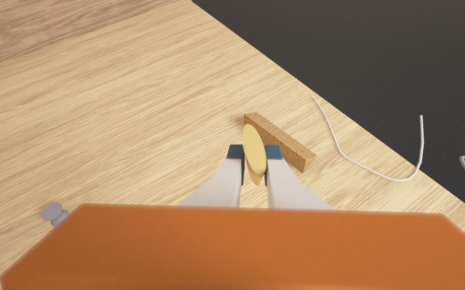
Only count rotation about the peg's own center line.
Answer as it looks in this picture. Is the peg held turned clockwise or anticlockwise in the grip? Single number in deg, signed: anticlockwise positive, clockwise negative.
16
